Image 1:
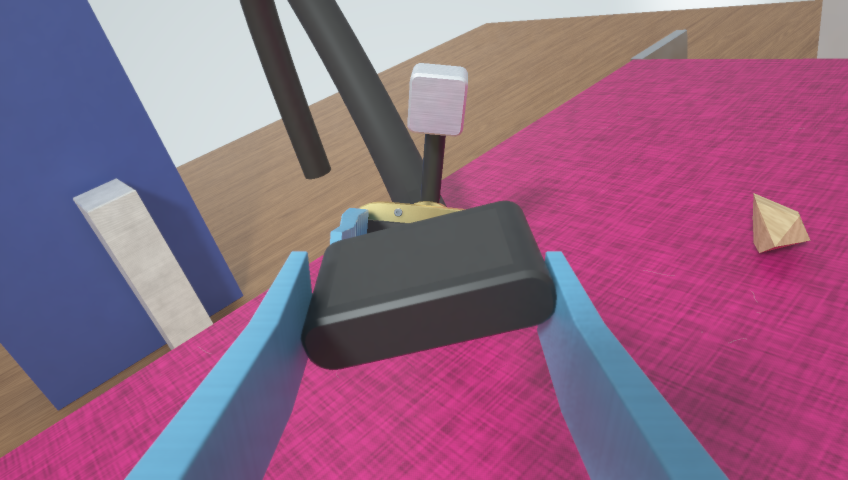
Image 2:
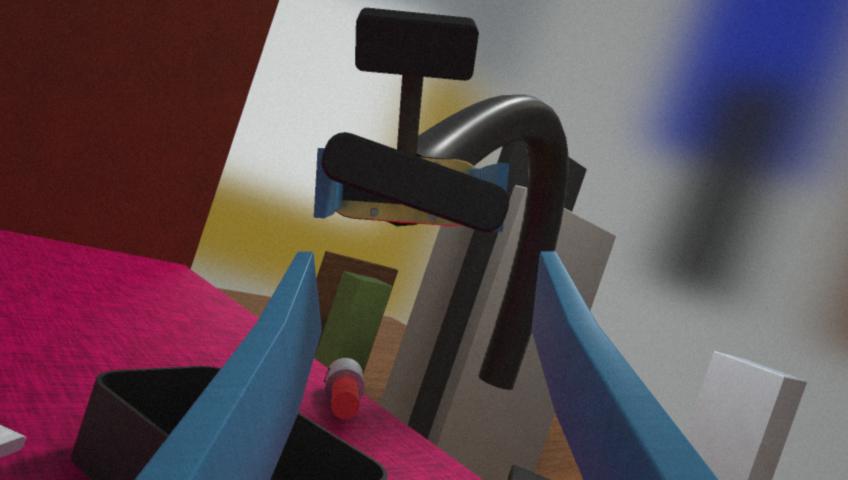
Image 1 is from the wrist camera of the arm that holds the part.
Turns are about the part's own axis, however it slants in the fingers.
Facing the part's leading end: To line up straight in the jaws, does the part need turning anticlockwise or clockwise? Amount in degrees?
Anticlockwise, 15°

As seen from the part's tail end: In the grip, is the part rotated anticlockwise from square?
Yes

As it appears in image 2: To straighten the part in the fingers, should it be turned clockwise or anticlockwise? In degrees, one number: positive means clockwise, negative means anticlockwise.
-15

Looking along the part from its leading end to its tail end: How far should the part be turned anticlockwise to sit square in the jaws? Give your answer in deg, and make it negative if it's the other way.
15

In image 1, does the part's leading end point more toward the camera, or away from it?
Away
